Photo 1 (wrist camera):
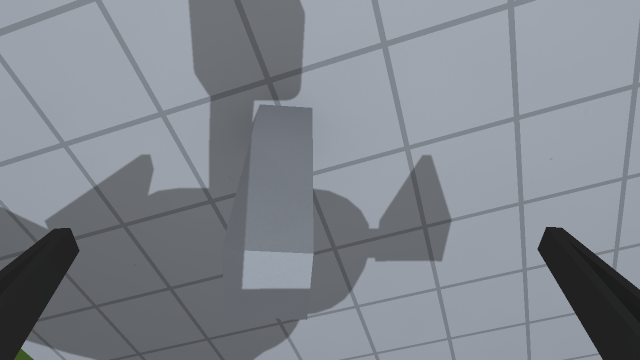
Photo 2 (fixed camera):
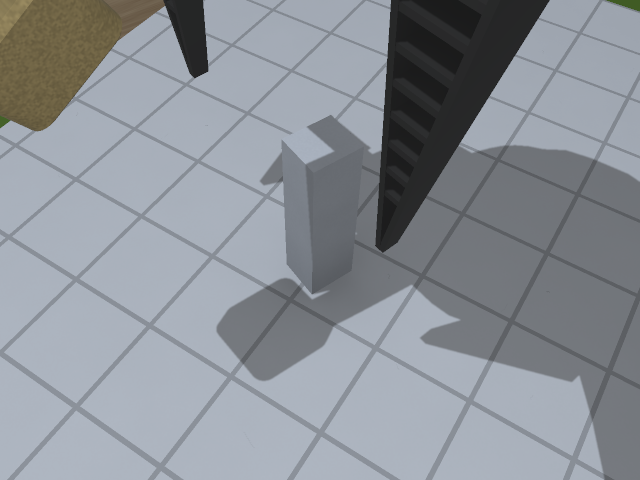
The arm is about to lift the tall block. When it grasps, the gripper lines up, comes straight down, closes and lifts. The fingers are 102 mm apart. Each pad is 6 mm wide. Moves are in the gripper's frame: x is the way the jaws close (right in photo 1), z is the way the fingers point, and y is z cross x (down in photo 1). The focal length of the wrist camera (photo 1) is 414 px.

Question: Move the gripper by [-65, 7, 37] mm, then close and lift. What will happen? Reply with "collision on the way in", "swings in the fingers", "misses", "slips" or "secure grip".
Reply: collision on the way in

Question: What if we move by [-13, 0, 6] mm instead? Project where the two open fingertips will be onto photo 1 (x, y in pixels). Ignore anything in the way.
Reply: [28, 222] and [473, 221]

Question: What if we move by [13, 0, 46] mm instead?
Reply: [189, 140] and [515, 141]

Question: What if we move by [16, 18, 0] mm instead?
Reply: [166, 294] and [585, 292]
